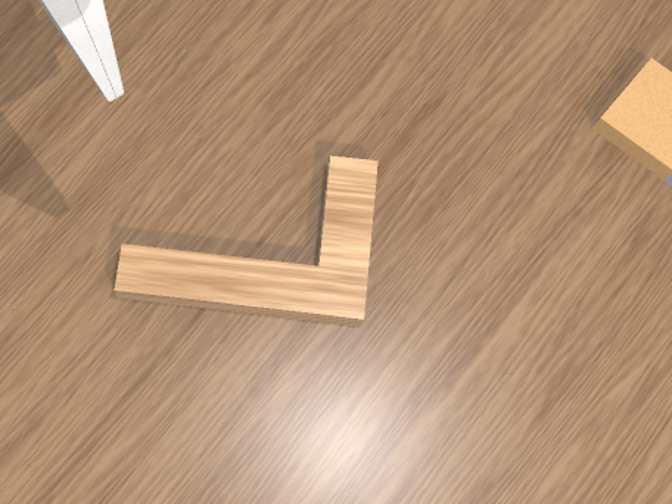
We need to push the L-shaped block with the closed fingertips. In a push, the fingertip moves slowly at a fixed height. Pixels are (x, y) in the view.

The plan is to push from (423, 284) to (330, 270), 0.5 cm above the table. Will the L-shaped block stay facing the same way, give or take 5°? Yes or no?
Yes
